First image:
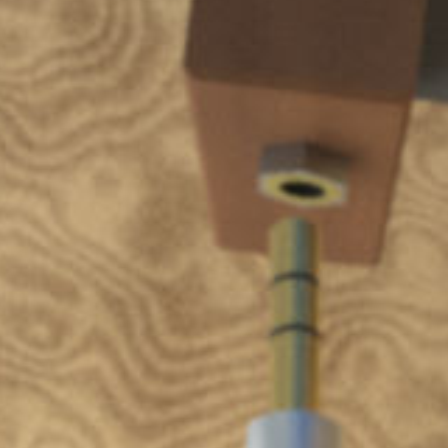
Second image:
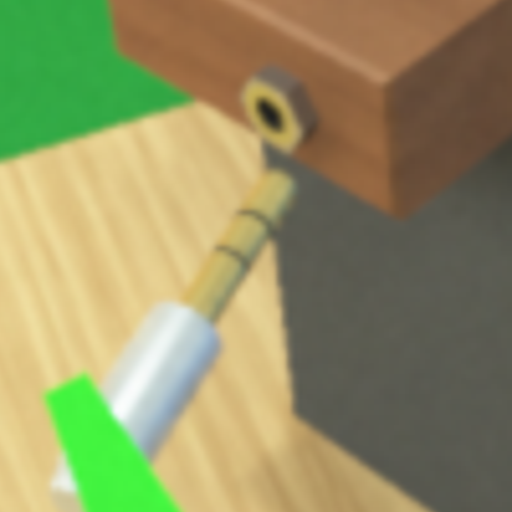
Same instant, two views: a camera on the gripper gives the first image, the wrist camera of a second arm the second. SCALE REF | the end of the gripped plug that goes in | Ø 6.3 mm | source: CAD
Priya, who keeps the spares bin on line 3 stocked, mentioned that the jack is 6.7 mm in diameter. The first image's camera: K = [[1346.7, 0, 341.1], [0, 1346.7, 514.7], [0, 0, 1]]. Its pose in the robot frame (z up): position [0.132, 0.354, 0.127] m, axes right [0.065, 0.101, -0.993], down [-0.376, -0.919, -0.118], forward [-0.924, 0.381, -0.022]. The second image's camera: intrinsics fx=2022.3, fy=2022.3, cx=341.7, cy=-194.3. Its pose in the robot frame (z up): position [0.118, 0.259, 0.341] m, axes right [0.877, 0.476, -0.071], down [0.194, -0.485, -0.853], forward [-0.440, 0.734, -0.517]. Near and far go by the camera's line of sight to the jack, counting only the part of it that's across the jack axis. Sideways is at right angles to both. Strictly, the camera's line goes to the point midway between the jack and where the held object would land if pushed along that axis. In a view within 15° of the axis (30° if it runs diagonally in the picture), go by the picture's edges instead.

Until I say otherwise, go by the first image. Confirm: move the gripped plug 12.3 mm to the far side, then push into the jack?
Not yet. Tilt the gripped plug's back end 6° left and 17° to the far side, pivoting on its leading end. Then make that move, and guide it straight in.
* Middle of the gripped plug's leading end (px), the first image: [295, 227]
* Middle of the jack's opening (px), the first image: [302, 189]
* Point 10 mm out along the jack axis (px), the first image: [293, 258]
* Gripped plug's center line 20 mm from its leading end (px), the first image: [295, 361]
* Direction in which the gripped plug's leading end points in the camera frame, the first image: [-0.01, -0.91, 0.41]
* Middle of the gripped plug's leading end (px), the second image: [281, 181]
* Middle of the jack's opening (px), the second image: [270, 115]
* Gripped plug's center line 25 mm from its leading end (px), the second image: [203, 304]
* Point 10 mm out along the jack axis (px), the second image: [225, 147]
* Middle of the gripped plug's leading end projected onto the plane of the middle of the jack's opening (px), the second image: [326, 148]
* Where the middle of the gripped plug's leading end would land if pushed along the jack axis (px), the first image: [304, 155]
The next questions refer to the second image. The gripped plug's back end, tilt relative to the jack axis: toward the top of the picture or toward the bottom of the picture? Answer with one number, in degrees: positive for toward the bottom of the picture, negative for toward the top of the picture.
+17
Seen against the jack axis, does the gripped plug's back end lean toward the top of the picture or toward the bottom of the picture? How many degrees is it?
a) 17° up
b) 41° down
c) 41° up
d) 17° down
d
